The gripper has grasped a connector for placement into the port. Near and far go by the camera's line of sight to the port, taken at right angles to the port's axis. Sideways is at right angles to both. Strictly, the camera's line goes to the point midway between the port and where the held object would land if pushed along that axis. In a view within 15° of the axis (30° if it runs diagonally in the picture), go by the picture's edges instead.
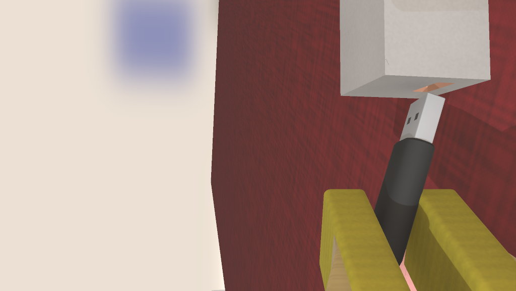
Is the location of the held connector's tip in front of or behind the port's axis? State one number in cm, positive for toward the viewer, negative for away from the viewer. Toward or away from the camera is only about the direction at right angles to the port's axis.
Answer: 0.07
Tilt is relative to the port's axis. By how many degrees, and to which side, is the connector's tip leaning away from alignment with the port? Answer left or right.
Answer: 16 degrees, right
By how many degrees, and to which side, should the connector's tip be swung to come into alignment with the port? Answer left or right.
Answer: 16 degrees, left
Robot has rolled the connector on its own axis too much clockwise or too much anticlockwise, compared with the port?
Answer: anticlockwise
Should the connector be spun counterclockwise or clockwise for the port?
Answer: Clockwise
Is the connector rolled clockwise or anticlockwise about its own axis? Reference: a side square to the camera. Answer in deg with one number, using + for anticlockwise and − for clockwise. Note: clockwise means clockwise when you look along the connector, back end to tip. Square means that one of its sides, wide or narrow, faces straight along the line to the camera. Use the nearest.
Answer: -17
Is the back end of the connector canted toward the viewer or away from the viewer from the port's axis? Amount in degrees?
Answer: Toward, 12°
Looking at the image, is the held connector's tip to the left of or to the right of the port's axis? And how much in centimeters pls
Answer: Left, 0.13 cm
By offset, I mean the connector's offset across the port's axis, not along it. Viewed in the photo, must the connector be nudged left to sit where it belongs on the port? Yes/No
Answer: No
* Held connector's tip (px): [427, 100]
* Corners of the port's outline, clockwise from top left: [411, 91], [437, 82], [455, 83], [427, 92]
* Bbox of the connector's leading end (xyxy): [410, 91, 446, 109]
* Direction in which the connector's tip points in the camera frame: [0.33, -0.93, 0.14]
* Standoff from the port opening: 0.35 cm
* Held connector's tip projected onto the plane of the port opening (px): [427, 87]
